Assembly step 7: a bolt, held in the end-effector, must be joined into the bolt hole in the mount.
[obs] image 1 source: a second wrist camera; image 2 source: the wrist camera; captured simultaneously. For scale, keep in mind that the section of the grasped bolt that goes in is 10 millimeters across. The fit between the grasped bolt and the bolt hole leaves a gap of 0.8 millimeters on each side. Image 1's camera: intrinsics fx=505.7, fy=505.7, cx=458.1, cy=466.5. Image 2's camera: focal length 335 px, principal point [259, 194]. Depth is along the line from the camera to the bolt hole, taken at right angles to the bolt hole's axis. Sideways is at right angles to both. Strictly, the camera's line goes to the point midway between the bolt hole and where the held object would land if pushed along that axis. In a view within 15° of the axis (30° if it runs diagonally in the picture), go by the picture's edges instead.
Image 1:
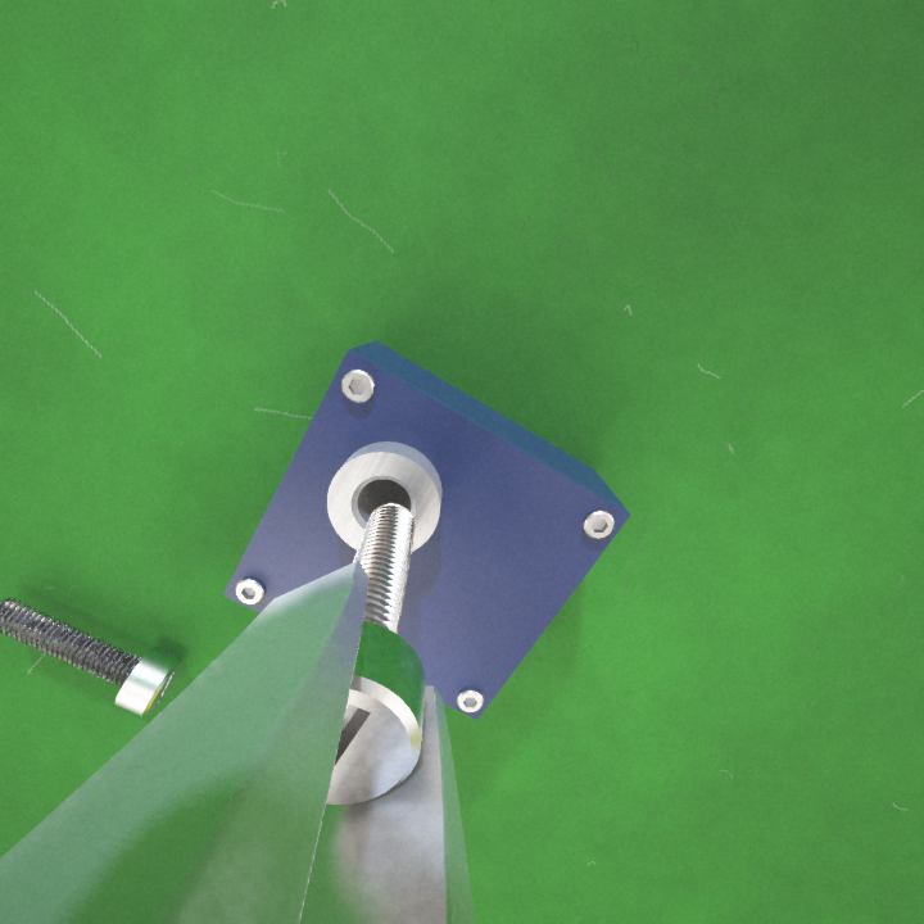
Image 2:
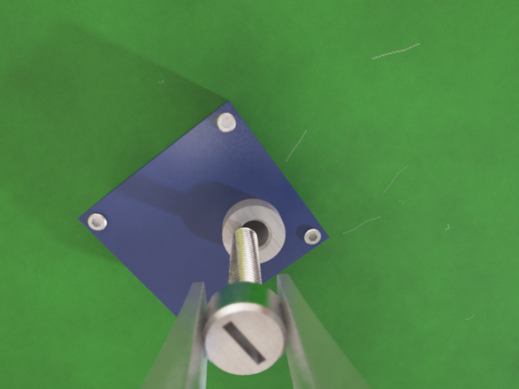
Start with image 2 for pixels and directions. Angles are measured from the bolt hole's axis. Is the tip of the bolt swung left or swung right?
It's swung right.
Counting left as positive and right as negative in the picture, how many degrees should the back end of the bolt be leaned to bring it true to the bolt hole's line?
-3°
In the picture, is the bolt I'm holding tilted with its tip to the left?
No
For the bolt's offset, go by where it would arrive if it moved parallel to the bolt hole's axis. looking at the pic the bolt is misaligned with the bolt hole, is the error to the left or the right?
to the left
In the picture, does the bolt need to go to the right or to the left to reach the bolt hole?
It needs to go to the right.
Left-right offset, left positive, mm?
3.8 mm
